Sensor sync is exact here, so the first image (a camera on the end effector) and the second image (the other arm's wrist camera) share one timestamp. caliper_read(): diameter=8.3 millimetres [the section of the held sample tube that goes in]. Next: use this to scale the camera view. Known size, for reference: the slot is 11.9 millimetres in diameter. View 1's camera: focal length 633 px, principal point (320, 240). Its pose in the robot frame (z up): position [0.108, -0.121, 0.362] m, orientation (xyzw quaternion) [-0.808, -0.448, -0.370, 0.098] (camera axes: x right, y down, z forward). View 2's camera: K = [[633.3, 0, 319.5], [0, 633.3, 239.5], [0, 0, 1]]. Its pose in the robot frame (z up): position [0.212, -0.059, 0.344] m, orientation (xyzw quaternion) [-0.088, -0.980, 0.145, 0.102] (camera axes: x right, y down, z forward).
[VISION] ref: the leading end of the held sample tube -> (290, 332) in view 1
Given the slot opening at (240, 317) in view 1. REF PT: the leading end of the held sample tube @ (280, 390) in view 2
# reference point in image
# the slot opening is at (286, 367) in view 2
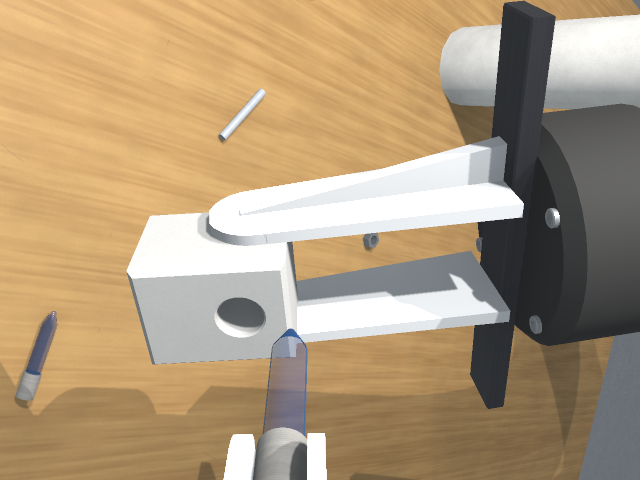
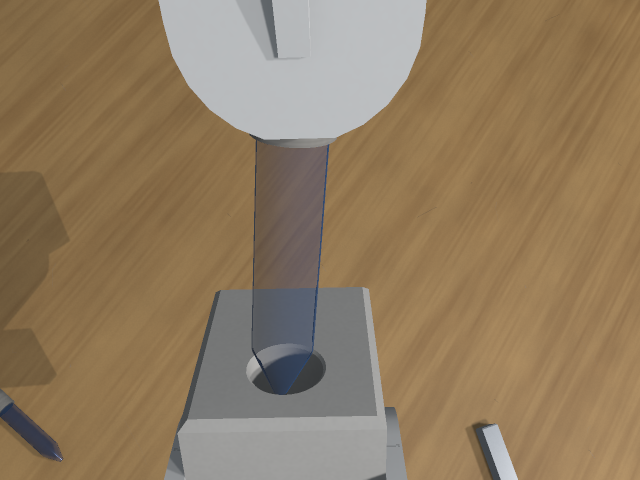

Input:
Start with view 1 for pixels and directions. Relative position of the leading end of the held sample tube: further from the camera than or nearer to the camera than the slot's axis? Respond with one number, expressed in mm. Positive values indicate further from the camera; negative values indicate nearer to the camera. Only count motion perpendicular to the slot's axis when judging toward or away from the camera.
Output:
-2
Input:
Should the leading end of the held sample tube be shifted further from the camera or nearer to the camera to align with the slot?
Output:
Further
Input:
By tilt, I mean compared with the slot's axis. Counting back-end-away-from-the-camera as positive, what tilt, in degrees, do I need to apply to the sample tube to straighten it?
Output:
5 degrees
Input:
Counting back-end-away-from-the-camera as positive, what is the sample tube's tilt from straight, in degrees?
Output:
-5 degrees
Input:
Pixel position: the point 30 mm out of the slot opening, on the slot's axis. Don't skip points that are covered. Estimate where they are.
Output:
(226, 410)
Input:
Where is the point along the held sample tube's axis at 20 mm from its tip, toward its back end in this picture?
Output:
(287, 387)
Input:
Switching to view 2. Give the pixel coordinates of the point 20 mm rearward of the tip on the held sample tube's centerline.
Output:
(286, 264)
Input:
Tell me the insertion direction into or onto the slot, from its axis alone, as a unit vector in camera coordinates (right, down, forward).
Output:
[0.02, 0.89, 0.46]
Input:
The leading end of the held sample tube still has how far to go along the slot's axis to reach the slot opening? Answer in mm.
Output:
6 mm
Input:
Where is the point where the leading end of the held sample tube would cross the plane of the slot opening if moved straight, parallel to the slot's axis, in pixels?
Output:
(282, 425)
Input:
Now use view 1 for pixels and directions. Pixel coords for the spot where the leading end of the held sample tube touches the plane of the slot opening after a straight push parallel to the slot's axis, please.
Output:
(291, 314)
